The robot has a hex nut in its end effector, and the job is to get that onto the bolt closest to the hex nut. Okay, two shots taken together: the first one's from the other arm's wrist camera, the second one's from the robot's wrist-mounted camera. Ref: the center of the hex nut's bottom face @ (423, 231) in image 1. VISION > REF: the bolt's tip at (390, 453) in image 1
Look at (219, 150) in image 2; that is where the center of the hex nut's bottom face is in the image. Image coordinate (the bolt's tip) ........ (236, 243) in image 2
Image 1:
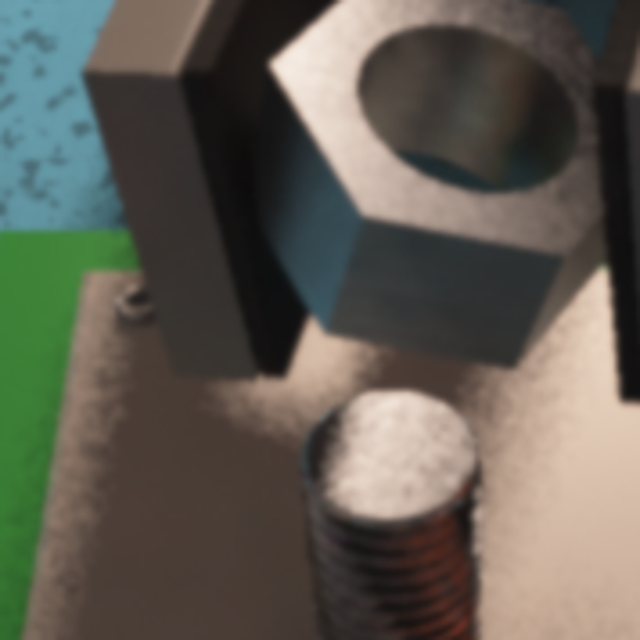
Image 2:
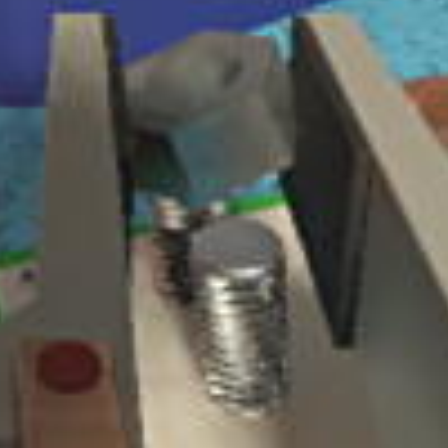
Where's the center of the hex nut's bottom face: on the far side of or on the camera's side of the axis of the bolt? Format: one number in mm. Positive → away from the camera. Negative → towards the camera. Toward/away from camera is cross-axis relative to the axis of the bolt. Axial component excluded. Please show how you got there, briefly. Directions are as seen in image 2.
Image 2: bottom at (219, 150), bolt at (236, 243)
Image 1: bottom at (423, 231), bolt at (390, 453)
Let g be the gap along the axis, d the offset away from image 2's camera, and s the offset to the right in image 2
s ≈ -1.3 mm
In image 2 it looks 10.5 mm out along the axis: 0.81 g + 0.59 d = 10.5
In image 1 it looks 12.9 mm out along the axis: 0.67 g - 0.69 d + 0.27 s = 12.9
Solving: g = 15.8 mm, d = -3.9 mm
Final answer: -3.9
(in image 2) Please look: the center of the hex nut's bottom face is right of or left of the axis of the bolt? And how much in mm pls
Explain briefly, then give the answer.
Bottom at (219, 150), bolt at (236, 243)
Gap along the axis ≈ 15.9 mm
Pushed straight on, it lands at (227, 263)
Its miss has a component of 10.6 px left
Scale that way ≈ 8.17 px/mm
Offset = 10.6 / 8.17 = 1.3 mm
Final answer: Left, 1.3 mm
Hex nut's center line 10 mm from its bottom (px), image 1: (468, 109)
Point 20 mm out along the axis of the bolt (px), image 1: (378, 215)
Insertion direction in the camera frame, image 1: [0.01, 0.59, 0.81]
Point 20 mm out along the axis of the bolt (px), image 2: (226, 102)
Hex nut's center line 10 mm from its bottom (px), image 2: (189, 79)
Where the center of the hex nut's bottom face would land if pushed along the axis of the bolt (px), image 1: (428, 416)
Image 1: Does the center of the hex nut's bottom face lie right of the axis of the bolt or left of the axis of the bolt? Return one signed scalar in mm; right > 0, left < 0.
2.6
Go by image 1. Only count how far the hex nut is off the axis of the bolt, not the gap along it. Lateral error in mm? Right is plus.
2.6 mm
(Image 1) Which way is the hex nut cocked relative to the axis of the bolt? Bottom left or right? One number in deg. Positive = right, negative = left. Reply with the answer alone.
-15
